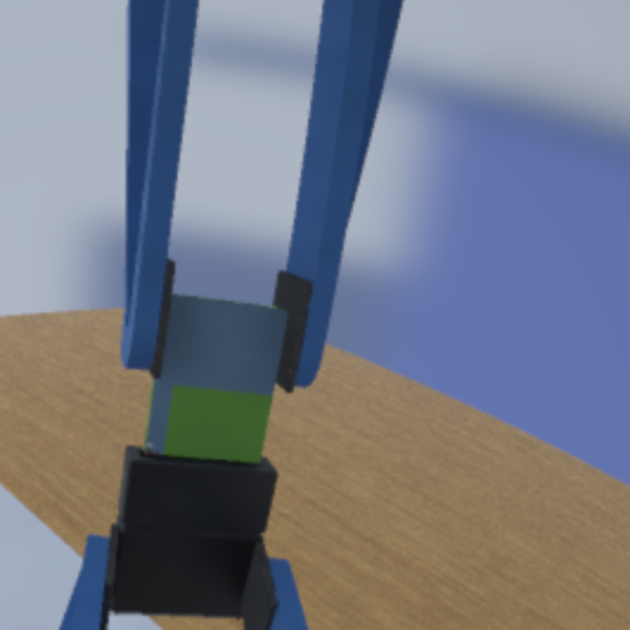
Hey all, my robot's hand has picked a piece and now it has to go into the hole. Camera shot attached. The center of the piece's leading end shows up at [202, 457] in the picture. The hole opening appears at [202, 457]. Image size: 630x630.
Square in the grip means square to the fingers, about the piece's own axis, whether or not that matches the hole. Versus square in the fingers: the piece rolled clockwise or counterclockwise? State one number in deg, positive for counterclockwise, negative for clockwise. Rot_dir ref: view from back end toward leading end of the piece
0

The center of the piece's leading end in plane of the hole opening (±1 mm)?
yes
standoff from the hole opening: 0.2 mm
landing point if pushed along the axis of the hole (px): [202, 457]
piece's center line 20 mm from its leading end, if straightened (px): [218, 361]
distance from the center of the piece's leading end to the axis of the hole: 0.0 mm
